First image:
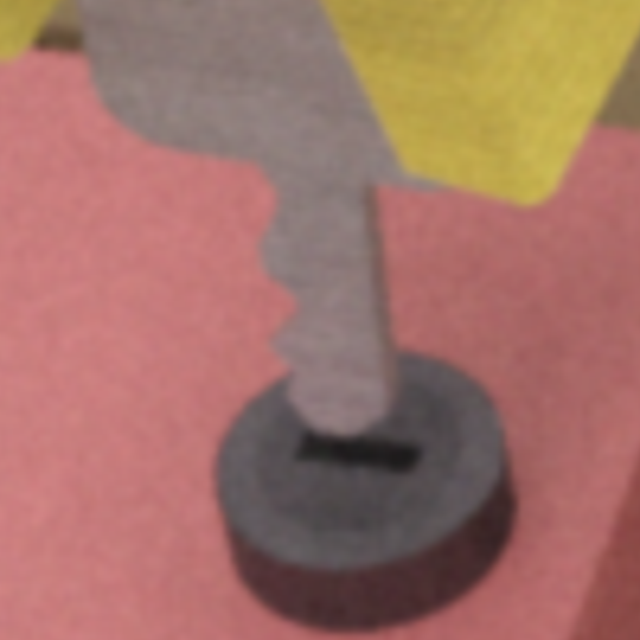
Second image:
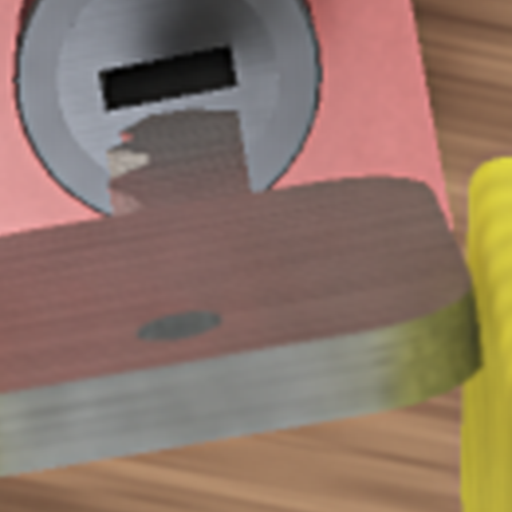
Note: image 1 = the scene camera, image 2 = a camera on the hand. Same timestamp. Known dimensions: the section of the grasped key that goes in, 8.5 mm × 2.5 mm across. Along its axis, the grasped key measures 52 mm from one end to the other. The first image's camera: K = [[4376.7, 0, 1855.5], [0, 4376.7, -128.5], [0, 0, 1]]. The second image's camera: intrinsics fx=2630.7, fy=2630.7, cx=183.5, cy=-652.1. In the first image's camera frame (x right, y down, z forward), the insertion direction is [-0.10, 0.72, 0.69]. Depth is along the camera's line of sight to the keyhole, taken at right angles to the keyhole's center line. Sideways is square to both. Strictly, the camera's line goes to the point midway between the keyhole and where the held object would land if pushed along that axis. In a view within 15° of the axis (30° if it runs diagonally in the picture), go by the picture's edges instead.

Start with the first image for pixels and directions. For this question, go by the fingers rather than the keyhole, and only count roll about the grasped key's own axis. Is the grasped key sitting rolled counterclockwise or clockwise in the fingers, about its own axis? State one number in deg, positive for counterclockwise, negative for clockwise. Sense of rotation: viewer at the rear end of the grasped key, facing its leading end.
9
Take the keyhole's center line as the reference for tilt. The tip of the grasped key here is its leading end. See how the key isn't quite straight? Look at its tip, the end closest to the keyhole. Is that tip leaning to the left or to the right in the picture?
Left
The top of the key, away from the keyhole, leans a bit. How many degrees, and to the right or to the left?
3° to the right
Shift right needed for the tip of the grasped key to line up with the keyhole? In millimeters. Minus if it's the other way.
0.8
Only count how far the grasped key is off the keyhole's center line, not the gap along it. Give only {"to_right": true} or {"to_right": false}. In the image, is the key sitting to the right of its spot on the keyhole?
{"to_right": false}
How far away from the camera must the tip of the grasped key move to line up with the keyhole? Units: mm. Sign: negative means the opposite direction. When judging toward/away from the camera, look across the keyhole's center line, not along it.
1.4
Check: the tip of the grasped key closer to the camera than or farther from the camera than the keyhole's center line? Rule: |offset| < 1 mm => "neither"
closer
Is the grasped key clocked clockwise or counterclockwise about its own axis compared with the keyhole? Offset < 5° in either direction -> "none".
none
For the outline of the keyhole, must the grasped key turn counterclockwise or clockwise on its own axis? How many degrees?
2° counterclockwise
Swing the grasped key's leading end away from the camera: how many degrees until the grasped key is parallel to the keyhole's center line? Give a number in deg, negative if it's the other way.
5
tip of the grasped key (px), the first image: (339, 421)
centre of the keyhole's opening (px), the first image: (359, 452)
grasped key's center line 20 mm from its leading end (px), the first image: (312, 212)
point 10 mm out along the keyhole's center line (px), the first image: (340, 363)
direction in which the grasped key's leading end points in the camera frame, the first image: [-0.12, 0.79, 0.60]
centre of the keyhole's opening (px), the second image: (168, 78)
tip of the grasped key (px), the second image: (173, 131)
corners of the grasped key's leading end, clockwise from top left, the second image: (150, 115), (190, 108), (196, 147), (156, 154)
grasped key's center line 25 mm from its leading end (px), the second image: (178, 236)
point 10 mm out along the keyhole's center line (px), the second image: (171, 130)
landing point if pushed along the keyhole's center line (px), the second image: (171, 102)
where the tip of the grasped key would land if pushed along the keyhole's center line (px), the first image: (350, 469)
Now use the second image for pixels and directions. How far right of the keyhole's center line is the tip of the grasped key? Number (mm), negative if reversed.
0.1
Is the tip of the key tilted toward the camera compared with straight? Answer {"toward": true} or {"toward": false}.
{"toward": false}
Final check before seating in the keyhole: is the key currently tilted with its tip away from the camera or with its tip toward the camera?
It is tilted with its tip 6° away from the camera.
